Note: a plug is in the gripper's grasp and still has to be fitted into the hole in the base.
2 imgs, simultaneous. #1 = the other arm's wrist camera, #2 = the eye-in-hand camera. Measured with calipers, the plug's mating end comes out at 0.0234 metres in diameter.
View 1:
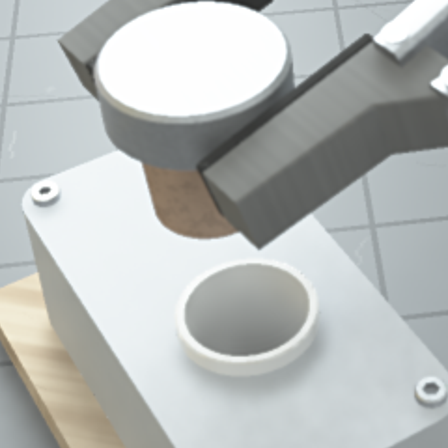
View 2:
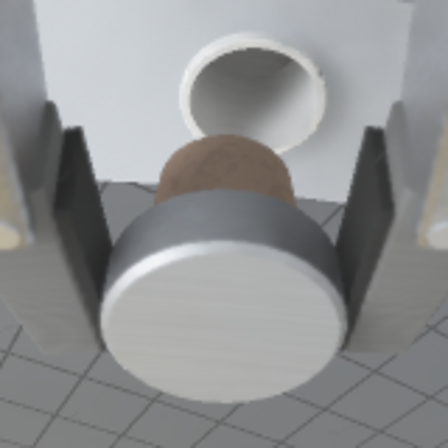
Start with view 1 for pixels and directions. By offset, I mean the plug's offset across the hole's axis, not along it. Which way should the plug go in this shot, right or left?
It should go right.

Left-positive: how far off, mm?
3.7 mm

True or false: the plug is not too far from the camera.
False

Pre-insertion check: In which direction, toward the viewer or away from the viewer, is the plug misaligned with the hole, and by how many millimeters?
Away from the viewer, 3.9 mm
